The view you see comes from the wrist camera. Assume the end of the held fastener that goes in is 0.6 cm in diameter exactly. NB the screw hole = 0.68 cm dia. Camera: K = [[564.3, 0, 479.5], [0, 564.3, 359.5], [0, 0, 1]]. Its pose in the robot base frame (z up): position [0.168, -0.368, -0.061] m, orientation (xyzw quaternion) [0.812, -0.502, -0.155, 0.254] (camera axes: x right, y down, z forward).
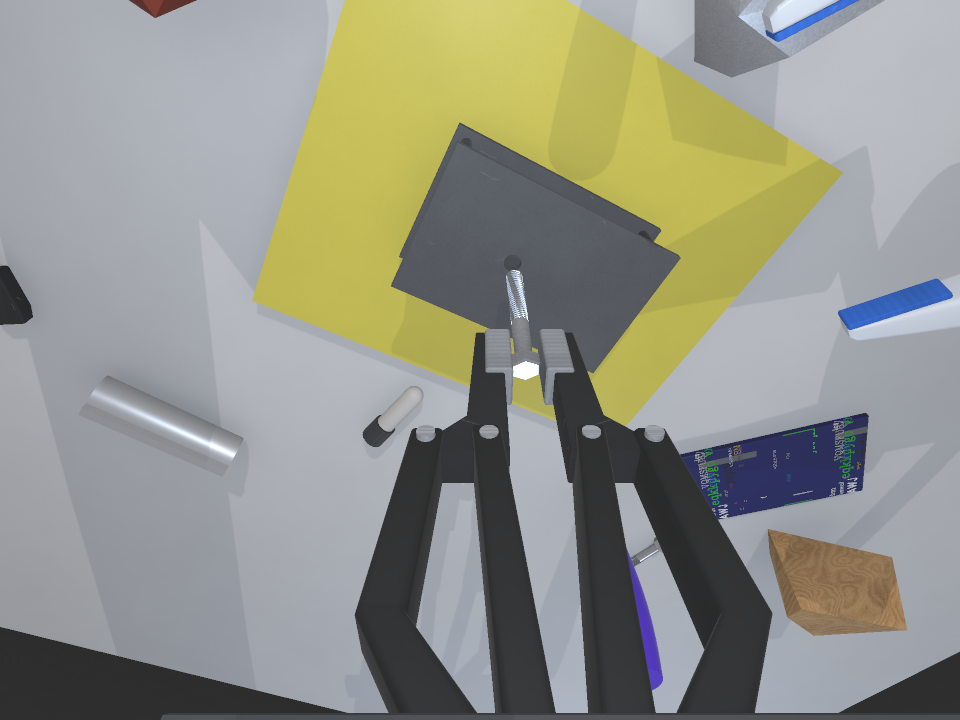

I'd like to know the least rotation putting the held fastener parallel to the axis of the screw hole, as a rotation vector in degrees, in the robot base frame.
[-9, 13, 0]
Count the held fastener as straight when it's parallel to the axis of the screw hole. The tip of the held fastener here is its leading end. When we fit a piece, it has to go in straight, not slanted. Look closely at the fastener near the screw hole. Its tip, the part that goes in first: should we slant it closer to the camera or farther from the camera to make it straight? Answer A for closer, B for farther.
B
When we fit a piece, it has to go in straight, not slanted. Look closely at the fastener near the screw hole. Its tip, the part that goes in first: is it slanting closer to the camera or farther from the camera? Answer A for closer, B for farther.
A
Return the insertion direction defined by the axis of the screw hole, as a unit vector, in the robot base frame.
[0.00, 0.00, -1.00]
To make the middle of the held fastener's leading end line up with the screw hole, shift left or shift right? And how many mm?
0.0 mm
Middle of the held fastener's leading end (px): (514, 275)
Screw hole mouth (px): (512, 263)
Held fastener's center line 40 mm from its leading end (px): (524, 359)
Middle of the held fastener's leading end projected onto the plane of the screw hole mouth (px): (512, 263)
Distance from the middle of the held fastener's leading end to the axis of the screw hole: 0.0 mm
